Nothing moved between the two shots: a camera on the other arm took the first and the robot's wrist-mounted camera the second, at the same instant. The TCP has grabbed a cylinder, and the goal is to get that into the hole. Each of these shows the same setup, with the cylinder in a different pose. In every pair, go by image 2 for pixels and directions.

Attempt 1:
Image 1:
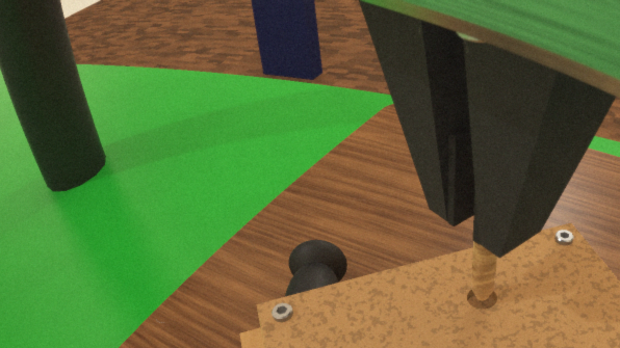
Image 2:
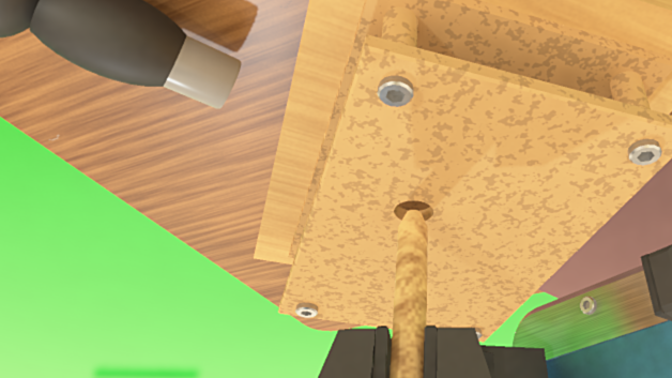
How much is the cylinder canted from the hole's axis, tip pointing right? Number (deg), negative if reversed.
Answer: 0
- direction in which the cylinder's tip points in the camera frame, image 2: [0.00, -0.77, 0.64]

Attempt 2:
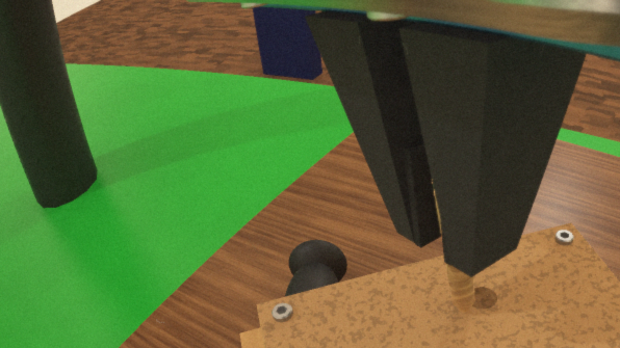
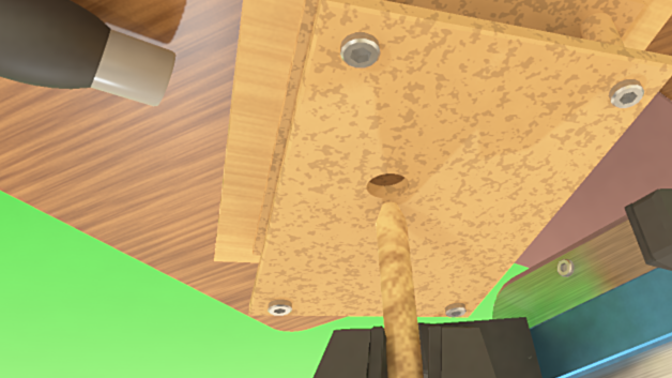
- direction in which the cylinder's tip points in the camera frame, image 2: [-0.13, -0.86, 0.50]

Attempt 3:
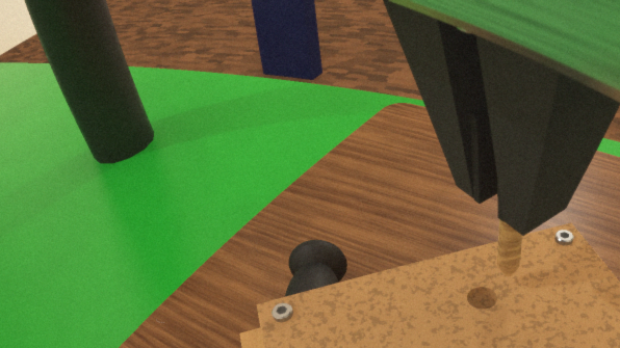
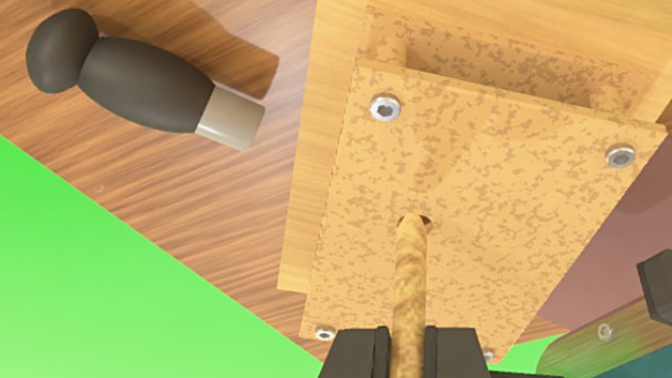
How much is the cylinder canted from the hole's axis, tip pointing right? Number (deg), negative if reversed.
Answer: -1
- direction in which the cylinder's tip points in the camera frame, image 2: [-0.01, -0.74, 0.67]

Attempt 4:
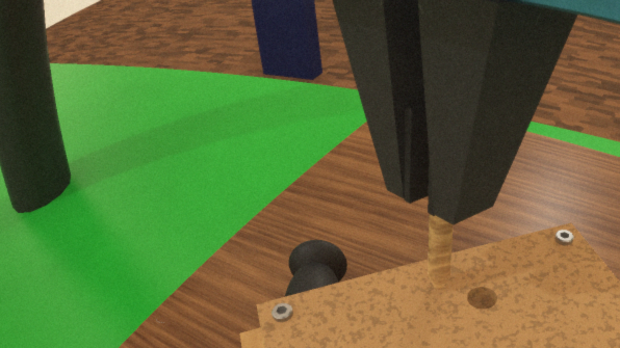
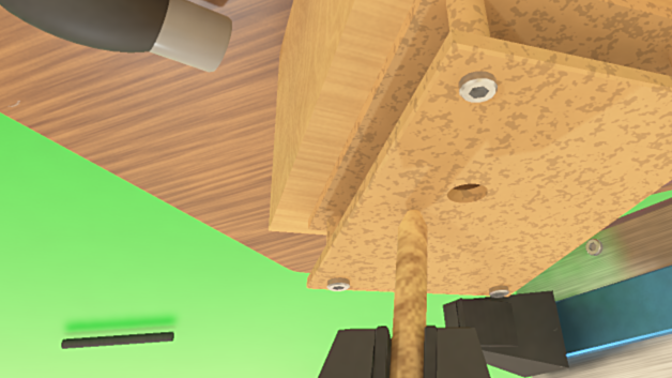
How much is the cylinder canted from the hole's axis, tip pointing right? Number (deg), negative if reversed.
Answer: +5
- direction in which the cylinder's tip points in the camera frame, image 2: [0.00, -0.77, 0.64]

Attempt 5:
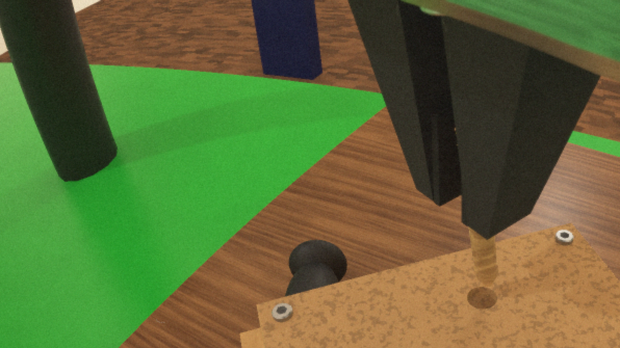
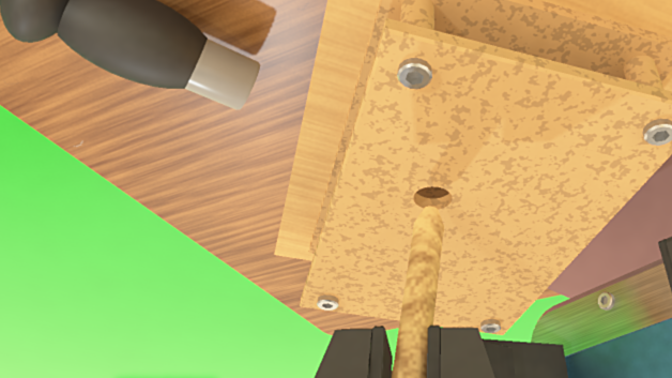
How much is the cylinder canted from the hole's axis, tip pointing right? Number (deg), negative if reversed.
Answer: +6
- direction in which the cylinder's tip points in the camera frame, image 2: [0.10, -0.81, 0.58]
